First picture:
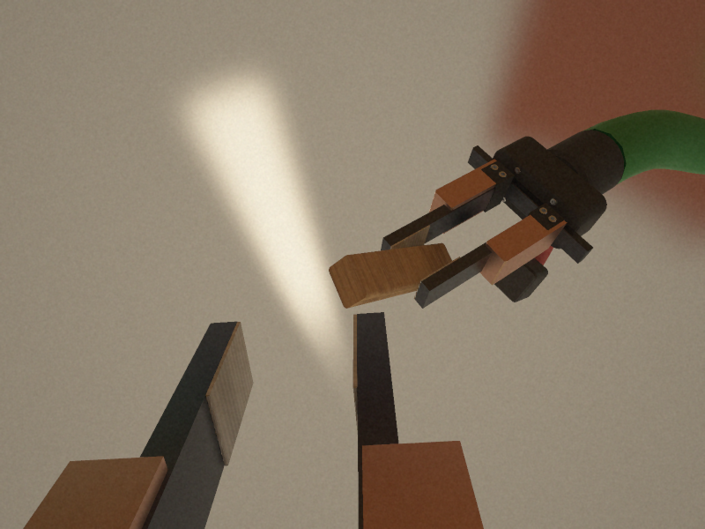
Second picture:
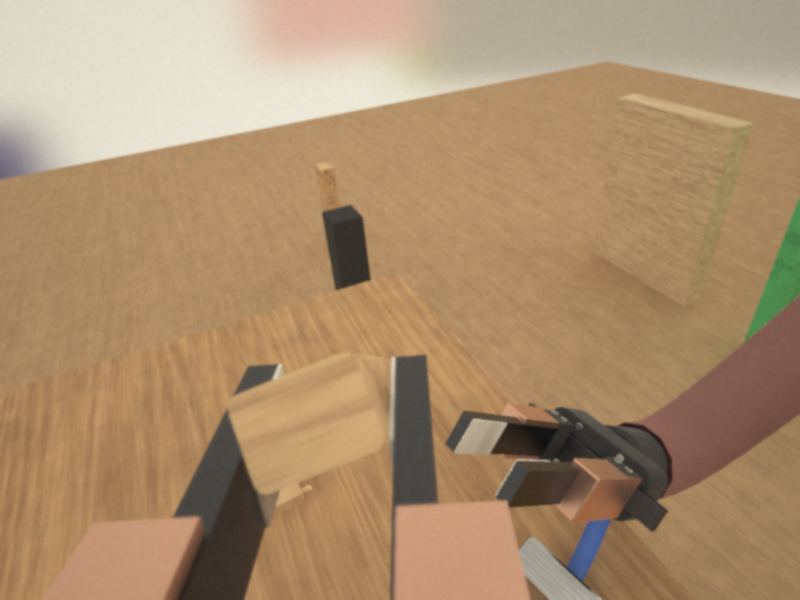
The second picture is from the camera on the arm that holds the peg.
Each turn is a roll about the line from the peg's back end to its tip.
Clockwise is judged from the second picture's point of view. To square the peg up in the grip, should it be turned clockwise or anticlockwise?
Clockwise

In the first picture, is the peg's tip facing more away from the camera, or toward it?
Toward

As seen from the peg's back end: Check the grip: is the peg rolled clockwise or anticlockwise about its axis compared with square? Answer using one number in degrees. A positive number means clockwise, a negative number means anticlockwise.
-18.2

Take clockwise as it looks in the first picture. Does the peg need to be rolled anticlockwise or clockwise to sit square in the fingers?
Anticlockwise

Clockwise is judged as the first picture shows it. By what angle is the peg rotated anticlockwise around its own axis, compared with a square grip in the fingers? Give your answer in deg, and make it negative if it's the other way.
-18.2
